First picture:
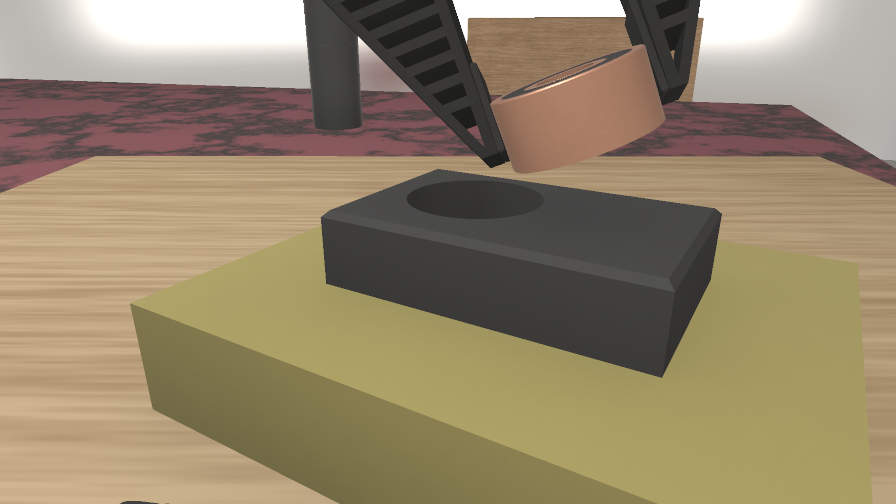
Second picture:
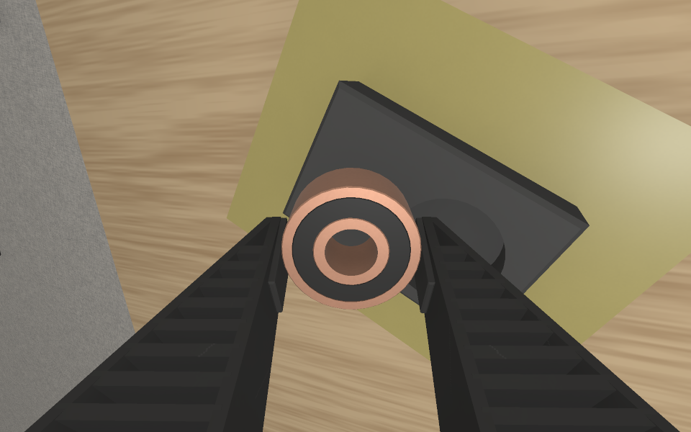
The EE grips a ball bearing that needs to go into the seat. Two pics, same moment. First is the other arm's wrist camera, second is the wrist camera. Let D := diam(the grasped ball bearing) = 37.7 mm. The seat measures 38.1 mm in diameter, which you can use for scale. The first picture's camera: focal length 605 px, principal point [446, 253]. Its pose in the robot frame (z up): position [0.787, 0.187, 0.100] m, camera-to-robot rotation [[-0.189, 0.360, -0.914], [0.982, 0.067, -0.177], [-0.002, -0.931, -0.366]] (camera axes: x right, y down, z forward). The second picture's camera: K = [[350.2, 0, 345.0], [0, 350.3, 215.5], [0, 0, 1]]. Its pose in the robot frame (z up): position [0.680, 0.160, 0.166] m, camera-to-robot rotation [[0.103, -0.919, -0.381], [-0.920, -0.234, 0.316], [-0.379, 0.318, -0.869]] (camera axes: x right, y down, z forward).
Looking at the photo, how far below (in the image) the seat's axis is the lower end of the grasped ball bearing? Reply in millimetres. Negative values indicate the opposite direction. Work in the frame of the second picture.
-12.0
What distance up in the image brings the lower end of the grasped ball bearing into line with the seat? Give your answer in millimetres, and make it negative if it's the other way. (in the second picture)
-12.0
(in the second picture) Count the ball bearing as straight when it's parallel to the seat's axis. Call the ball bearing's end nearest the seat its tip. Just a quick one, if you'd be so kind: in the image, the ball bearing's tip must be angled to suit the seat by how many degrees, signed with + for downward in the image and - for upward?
+3°
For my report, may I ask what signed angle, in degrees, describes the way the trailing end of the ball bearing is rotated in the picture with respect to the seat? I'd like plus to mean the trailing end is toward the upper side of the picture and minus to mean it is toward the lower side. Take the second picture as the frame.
-3°
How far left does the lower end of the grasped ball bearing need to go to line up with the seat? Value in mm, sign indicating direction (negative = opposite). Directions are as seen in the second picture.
-27.5
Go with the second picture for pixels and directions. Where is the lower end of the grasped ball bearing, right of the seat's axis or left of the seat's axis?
Left
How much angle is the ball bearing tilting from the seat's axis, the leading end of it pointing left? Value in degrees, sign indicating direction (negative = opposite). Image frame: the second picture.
21
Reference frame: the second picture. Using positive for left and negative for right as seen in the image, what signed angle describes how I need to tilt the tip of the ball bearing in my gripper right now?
-21°
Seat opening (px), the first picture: [475, 197]
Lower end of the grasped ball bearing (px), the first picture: [586, 143]
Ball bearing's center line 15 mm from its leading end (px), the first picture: [567, 84]
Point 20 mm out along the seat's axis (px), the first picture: [476, 125]
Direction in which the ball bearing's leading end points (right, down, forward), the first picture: [0.36, 0.89, 0.26]
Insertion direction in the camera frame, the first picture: [0.00, 0.93, 0.37]
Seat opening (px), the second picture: [444, 251]
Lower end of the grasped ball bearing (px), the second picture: [351, 226]
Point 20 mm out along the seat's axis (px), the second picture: [435, 279]
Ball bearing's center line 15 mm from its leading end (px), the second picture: [351, 248]
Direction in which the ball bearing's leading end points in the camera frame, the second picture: [0.02, -0.39, 0.92]
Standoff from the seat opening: 17.9 mm
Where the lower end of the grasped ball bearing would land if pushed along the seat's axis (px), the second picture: [369, 208]
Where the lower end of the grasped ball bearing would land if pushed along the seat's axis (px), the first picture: [580, 212]
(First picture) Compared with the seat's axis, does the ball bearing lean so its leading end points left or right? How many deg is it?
Right, 22°
